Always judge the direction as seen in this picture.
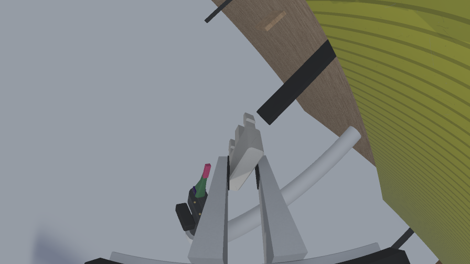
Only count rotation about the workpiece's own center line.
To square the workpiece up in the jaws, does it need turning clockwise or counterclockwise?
counterclockwise
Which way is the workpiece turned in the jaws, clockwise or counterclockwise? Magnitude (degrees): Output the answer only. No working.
clockwise, 26°
